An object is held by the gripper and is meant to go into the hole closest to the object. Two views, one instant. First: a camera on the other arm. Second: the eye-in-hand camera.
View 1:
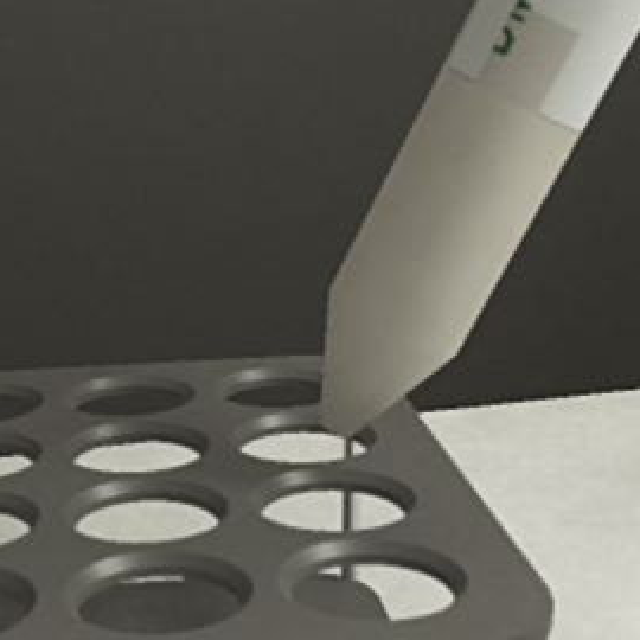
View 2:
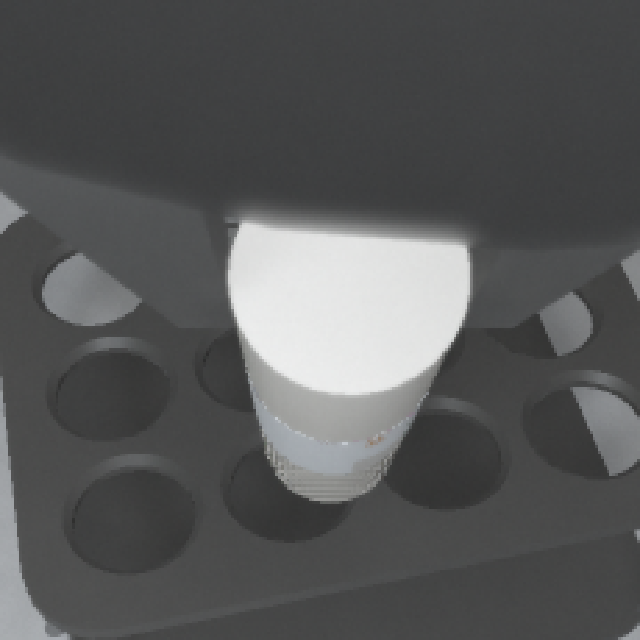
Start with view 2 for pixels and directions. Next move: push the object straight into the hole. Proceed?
Not yet. Tilt the object's tail end 25.9° away from the viewer, pivoting on its bottom. Move the object 8.4 mm to the left. Then push it straight in.
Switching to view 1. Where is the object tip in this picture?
(335, 428)
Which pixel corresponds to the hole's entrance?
(332, 497)
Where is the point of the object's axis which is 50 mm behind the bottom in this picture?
(463, 190)
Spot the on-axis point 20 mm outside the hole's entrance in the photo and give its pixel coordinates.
(334, 397)
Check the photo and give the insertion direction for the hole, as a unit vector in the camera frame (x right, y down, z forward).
[0.03, 0.92, 0.39]
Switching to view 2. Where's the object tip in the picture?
(327, 453)
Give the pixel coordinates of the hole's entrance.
(290, 481)
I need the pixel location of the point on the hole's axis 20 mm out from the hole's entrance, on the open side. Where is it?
(288, 430)
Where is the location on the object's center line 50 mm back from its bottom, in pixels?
(332, 413)
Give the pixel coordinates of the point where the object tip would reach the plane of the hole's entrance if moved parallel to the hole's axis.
(327, 481)
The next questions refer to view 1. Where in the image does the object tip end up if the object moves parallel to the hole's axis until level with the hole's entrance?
(334, 481)
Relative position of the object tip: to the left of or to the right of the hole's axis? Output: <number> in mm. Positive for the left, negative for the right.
-0.3
